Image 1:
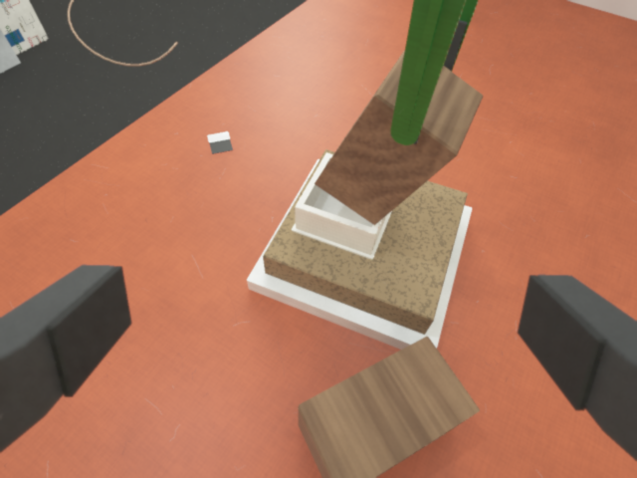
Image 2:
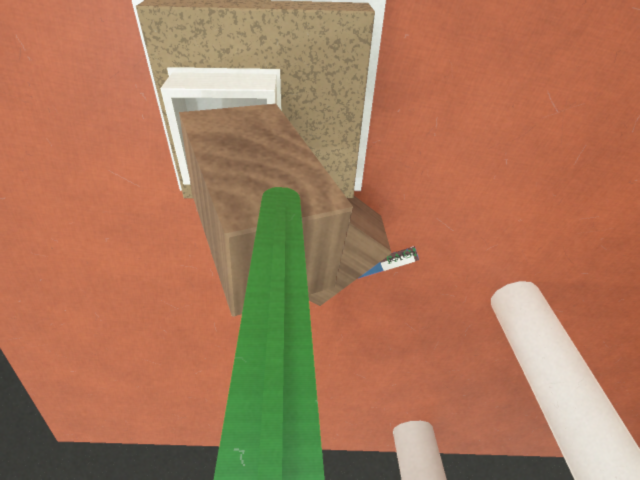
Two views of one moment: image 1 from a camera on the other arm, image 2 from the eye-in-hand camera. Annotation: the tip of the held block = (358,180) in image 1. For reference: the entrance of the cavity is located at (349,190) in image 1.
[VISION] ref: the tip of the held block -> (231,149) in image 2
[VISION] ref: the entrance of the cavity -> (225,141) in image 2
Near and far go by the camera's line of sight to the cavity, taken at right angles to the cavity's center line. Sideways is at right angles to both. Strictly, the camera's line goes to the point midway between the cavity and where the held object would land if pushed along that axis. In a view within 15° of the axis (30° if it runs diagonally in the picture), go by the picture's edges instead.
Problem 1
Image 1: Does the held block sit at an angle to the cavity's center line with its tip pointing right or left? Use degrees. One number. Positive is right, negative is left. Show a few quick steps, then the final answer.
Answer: Tip at (358,180)
50 mm back along its center line: (399,134)
If it were straight, that would be at (369,114)
The difference has a component of 32.2 px right
At about 1.92 px/mm, that's 32.2 / 1.92 = 16.8 mm
Its back end leans asin(16.8 / 50) = 20° that way, so its tip points left
So: -20

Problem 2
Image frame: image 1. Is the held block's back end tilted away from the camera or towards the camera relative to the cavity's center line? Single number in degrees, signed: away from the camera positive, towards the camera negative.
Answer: -10

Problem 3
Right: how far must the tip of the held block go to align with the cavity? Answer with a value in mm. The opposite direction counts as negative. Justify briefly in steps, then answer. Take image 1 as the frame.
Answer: Tip at (358,180), cavity at (349,190)
Gap along the axis ≈ 10.4 mm
Pushed straight in, it lands at (356,191)
Its miss has a component of 7.4 px right
Scale that way ≈ 1.55 px/mm
Offset = 7.4 / 1.55 = 4.8 mm
So: -4.8

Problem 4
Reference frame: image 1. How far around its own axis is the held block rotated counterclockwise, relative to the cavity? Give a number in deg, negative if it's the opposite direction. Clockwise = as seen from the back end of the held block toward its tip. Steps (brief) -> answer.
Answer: Across its tip, its midline runs from (330,160) to (386,199)
Matched to the cavity, that would run from (329,162) to (387,197)
So it's rolled about 4° clockwise
So: -4
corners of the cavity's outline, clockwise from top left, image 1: (329,157), (393,177), (371,227), (303,204)
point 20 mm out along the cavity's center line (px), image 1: (352,168)
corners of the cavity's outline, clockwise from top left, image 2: (170,97), (266,98), (271,178), (189,178)
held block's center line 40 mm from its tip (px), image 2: (255,198)
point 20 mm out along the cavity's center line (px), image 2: (219,161)
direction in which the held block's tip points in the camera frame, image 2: [-0.40, -0.67, 0.62]
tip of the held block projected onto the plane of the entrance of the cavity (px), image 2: (234,139)

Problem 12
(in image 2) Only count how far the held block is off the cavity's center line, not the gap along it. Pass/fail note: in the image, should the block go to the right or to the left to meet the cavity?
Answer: To the left

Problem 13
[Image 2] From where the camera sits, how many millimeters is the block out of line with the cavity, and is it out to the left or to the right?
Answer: 4.0 mm, to the right
